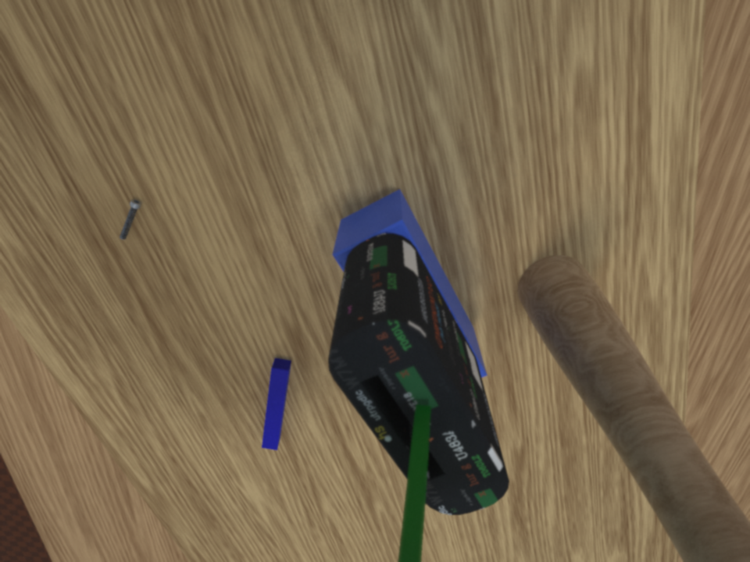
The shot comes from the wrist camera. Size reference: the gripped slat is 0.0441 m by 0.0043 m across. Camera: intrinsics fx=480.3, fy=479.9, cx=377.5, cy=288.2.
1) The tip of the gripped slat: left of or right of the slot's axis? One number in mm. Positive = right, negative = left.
4.2

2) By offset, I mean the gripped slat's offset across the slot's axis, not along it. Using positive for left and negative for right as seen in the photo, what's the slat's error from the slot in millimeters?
-4.2 mm

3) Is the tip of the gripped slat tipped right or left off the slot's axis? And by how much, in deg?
Right, 7 deg

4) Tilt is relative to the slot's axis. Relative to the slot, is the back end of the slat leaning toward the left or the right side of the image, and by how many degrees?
Toward the left side, 7 degrees

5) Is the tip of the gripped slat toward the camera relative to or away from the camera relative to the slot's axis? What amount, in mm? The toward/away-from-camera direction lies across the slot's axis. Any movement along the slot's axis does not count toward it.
Away, 9.4 mm

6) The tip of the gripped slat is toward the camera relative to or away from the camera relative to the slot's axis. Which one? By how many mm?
Away, 9.4 mm

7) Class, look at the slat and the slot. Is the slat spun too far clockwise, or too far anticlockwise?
clockwise

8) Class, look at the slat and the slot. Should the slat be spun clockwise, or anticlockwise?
anticlockwise

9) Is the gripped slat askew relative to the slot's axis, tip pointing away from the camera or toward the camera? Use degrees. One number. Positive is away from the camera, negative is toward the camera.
0

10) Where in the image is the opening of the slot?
(405, 431)

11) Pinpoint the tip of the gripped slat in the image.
(420, 458)

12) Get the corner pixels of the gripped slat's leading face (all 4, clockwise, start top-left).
(415, 403), (431, 405), (425, 506), (412, 505)

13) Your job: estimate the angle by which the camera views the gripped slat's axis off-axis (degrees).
48 deg

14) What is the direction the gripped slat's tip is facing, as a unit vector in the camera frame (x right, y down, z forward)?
[0.15, -0.48, 0.86]

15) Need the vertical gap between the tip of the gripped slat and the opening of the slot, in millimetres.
2.3 mm

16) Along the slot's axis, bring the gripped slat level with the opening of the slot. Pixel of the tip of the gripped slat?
(420, 453)

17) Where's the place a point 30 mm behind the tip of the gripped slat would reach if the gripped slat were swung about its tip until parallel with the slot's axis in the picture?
(428, 552)
